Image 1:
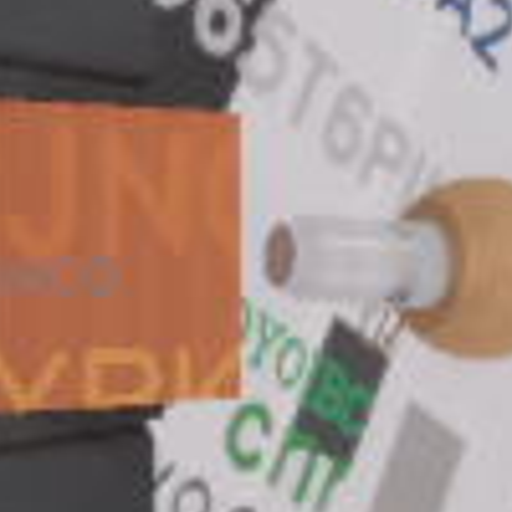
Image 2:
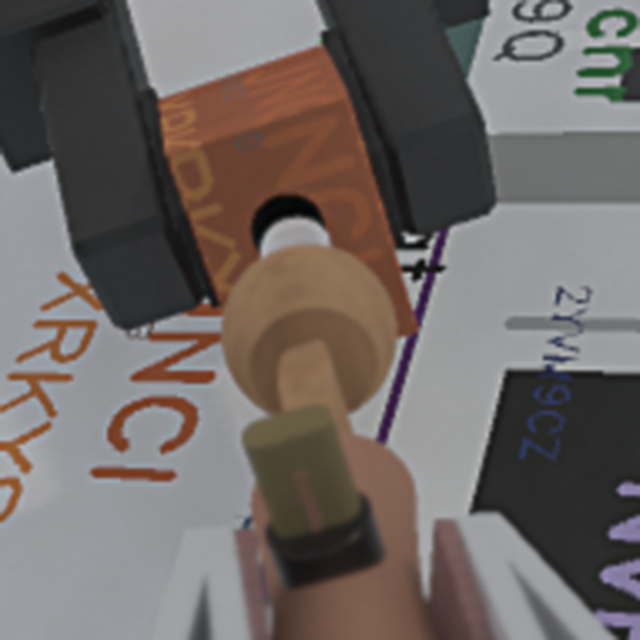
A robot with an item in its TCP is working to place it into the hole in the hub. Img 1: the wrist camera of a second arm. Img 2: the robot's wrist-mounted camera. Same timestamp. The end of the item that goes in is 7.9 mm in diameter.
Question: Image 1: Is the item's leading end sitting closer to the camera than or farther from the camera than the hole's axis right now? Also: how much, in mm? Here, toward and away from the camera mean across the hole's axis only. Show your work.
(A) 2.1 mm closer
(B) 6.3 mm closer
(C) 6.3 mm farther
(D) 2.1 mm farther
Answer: Image 1: tip at [279, 255], hole at [166, 261]
Image 2: tip at [295, 242], hole at [287, 228]
Let g be the gap along the axis, d the offset away from image 1's camera, and s the offset downward in image 1
s ≈ -0.5 mm
In image 1 it looks 9.7 mm out along the axis: 0.9 g - 0.44 d = 9.7
In image 2 it looks 1.8 mm out along the axis: 0.39 g + 0.92 d + 0.04 s = 1.8
Solving: g = 9.7 mm, d = -2.1 mm
Final answer: A
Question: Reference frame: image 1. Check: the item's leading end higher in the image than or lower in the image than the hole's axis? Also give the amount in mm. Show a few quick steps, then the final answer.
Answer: Tip at [279, 255], hole at [166, 261]
Gap along the axis ≈ 9.8 mm
Pushed straight in, it lands at [177, 255]
Its miss has a component of 5.7 px up in the image
Scale that way ≈ 11.83 px/mm
Offset = 5.7 / 11.83 = 0.5 mm
Final answer: 0.5 mm higher
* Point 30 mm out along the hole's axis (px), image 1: [451, 260]
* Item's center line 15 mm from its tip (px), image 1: [418, 264]
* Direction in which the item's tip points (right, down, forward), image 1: [-0.80, -0.05, -0.60]
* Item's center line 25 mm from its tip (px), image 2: [310, 346]
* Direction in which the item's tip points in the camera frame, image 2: [0.03, -0.53, 0.85]
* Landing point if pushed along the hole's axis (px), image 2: [285, 210]
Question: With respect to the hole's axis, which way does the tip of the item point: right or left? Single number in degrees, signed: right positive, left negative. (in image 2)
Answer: +3
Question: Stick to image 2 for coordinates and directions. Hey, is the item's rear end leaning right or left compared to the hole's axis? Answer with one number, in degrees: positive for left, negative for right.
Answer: +3
